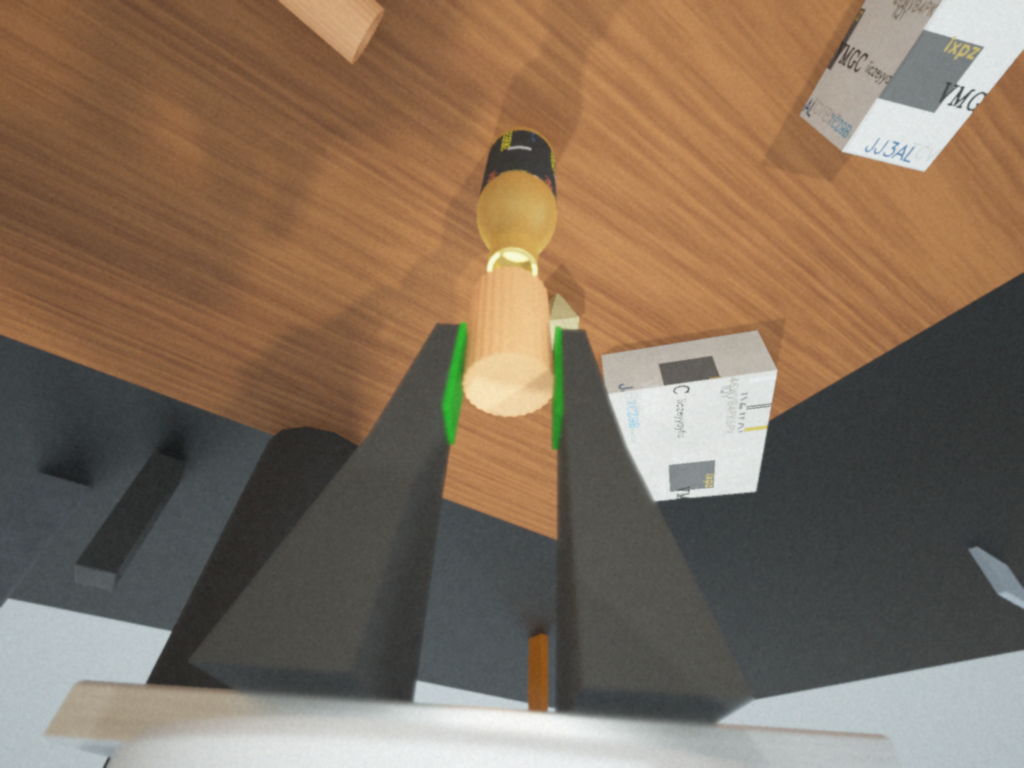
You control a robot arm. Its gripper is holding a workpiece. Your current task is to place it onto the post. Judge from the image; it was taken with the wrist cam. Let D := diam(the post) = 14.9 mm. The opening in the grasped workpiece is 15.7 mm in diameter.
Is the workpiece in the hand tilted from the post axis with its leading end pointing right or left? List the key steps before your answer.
Leading end at (509, 299)
30 mm back along its center line: (509, 380)
If it were straight, that would be at (502, 380)
The difference has a component of 6.2 px right
At about 4.57 px/mm, that's 6.2 / 4.57 = 1.4 mm
Its rear end leans asin(1.4 / 30) = 3° that way, so its leading end points left
=> Left
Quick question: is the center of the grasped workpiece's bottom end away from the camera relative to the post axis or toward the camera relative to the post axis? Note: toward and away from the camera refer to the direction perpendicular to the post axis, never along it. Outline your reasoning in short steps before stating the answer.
Leading end at (509, 299), post at (512, 270)
Gap along the axis ≈ 18.8 mm
Pushed straight on, it lands at (512, 261)
Its miss has a component of 9.7 px toward the camera
Scale that way ≈ 2.98 px/mm
Offset = 9.7 / 2.98 = 3.3 mm
=> Toward
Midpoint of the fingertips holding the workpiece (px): (510, 343)
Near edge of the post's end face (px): (514, 248)
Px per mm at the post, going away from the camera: 2.9
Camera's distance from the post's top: 14.5 cm
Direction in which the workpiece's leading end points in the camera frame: [0.00, -0.72, 0.70]
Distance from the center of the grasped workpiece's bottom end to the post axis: 3.3 mm
